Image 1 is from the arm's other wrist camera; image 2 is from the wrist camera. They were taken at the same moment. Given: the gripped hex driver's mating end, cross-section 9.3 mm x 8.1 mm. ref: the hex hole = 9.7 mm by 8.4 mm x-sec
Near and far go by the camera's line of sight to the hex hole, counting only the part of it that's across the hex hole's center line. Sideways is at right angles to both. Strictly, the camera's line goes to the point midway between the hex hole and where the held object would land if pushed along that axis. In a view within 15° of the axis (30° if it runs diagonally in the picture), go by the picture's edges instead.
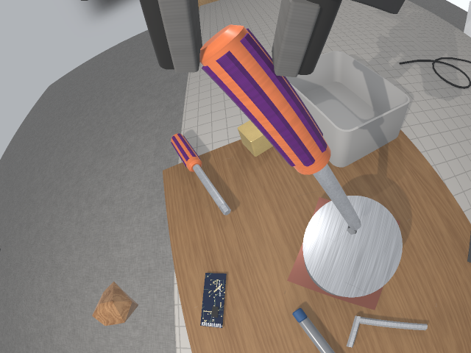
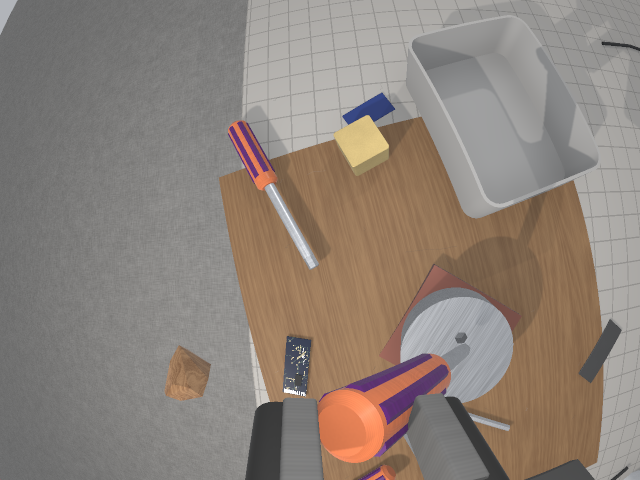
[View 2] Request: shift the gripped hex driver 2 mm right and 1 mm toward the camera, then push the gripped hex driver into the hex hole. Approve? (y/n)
No. Tilt the gripped hex driver's back end 12° right and 22° away from the camera, pivoting on its tip. Turn it 23° clockwise, as seen from its back end. Then make that move, and slide it straight in.

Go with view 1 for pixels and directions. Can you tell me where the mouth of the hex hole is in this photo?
(352, 229)

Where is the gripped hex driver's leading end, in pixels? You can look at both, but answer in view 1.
(355, 225)

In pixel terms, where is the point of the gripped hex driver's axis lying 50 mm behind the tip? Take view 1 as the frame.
(335, 192)

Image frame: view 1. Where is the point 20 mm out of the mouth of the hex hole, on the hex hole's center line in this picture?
(356, 222)

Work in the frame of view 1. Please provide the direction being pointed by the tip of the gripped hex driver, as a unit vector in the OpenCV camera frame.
[0.62, 0.54, 0.56]

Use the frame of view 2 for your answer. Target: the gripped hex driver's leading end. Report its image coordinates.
(464, 349)

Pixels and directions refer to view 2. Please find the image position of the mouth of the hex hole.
(461, 337)

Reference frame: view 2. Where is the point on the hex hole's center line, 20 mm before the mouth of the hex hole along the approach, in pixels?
(466, 347)

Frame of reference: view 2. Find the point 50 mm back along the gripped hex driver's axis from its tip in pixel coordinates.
(447, 362)

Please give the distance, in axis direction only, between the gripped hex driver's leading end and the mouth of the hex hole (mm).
19 mm

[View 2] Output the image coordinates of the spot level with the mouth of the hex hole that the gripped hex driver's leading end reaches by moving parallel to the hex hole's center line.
(459, 340)

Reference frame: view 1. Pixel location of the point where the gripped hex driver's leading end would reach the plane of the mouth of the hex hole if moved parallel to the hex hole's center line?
(351, 231)

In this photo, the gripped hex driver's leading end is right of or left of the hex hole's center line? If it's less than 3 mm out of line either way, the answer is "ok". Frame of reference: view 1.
ok

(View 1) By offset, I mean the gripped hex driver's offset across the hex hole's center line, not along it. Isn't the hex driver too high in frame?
No
